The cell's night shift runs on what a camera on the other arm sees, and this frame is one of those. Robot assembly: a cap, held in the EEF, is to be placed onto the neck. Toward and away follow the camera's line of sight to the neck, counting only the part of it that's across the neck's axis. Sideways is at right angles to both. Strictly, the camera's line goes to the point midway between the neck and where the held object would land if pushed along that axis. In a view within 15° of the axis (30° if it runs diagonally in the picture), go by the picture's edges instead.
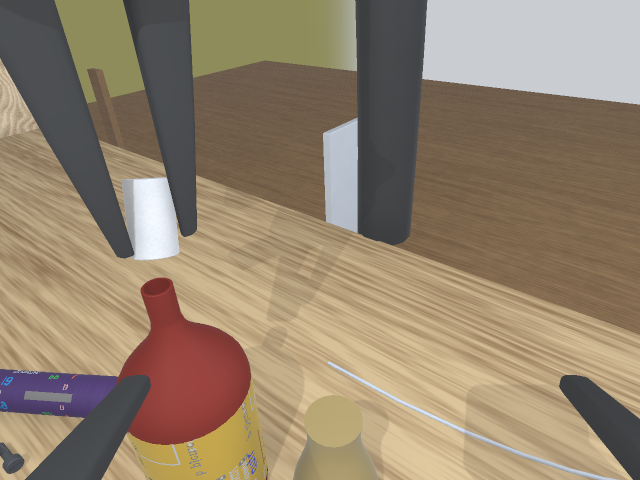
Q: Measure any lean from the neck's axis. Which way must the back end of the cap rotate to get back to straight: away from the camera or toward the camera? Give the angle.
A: Toward the camera, 19.9°

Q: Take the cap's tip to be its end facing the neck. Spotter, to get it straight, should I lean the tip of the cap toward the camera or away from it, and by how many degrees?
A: Away from the camera, 19.9°

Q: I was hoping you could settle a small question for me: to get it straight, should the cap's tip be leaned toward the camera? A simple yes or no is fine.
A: No

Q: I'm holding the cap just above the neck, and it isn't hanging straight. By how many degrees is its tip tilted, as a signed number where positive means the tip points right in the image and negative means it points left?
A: -9.4°

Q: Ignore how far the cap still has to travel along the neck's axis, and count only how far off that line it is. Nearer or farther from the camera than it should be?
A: farther

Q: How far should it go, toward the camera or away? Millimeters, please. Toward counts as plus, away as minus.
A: +5.6 mm

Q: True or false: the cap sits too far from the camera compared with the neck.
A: True

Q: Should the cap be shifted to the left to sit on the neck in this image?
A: Yes

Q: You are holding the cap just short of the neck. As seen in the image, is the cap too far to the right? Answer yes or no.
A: Yes

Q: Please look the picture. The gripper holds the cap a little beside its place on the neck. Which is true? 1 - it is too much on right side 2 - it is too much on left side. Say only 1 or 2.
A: 1
